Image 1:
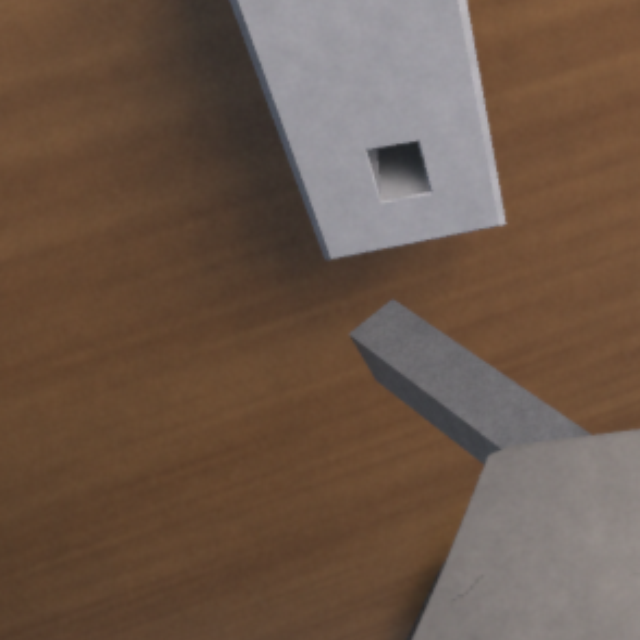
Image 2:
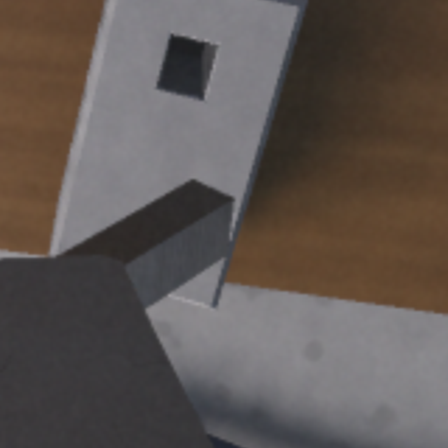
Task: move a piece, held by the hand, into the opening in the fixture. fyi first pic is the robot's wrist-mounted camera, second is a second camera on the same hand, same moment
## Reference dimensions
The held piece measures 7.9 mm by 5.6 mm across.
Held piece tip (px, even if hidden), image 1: (381, 338)
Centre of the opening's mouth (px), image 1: (399, 172)
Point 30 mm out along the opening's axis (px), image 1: (416, 330)
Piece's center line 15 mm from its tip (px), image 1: (472, 404)
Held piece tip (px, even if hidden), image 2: (212, 215)
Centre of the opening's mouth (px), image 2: (187, 67)
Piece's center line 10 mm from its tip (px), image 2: (164, 244)
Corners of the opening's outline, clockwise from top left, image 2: (171, 34), (218, 45), (204, 99), (157, 88)
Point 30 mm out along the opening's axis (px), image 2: (191, 164)
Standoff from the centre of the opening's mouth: 33.8 mm
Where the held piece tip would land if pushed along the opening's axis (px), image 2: (204, 96)
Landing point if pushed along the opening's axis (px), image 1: (368, 154)
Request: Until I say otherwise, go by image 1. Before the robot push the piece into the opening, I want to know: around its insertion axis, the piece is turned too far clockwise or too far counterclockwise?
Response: Too far counterclockwise
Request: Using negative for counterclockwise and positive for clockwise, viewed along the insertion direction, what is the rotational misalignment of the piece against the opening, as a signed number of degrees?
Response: -7°
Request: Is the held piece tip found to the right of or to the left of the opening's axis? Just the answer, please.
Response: Left
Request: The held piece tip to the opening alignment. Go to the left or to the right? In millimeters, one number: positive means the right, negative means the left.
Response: 3.8
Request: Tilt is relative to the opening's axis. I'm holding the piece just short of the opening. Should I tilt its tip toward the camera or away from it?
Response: Toward the camera.
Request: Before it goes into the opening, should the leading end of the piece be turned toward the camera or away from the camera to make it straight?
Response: toward
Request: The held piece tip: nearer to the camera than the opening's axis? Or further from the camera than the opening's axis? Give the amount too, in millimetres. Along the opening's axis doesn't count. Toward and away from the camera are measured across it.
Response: 3.5 mm nearer
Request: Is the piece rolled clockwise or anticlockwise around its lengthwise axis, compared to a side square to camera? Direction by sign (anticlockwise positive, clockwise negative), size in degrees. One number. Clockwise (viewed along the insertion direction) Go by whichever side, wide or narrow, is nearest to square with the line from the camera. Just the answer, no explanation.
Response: -17
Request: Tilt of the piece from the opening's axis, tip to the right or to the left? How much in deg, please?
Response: 32° left
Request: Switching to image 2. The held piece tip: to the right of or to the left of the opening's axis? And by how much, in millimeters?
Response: 2.0 mm right
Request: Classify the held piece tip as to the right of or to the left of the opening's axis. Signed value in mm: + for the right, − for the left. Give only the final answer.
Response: 2.0
